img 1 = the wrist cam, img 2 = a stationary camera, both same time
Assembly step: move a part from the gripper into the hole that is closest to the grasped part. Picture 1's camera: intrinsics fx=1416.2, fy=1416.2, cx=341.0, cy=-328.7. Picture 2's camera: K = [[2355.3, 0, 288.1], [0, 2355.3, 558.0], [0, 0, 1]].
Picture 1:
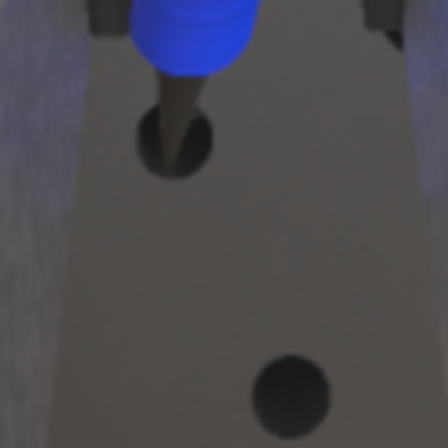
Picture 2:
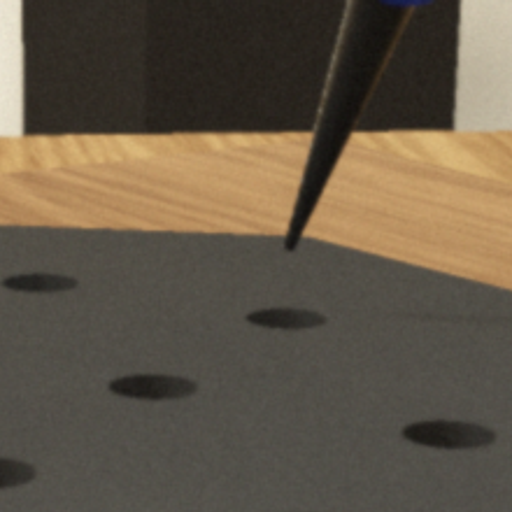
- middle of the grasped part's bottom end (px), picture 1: [169, 155]
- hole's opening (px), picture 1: [174, 139]
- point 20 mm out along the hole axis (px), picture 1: [161, 192]
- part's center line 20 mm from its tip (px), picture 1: [183, 66]
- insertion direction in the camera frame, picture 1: [-0.07, 0.12, 0.99]
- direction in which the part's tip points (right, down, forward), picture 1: [-0.15, 0.60, 0.78]
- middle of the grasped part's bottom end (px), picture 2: [289, 247]
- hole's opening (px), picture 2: [286, 318]
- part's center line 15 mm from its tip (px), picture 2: [339, 112]
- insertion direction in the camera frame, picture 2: [-0.03, 0.94, 0.35]
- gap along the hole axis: 6 mm
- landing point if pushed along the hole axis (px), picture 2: [287, 318]
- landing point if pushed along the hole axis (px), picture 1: [173, 140]
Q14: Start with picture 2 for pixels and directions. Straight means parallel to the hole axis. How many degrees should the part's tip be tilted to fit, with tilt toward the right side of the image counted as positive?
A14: 15°
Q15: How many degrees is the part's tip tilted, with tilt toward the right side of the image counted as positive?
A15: -15°
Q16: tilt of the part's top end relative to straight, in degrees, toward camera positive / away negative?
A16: +27°
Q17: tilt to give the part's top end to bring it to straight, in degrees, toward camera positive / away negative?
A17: -27°
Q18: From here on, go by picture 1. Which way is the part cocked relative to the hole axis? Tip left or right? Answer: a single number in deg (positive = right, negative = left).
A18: -5
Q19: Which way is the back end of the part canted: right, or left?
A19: It's canted right.
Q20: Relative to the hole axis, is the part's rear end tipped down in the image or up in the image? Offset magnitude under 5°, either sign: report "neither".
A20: up
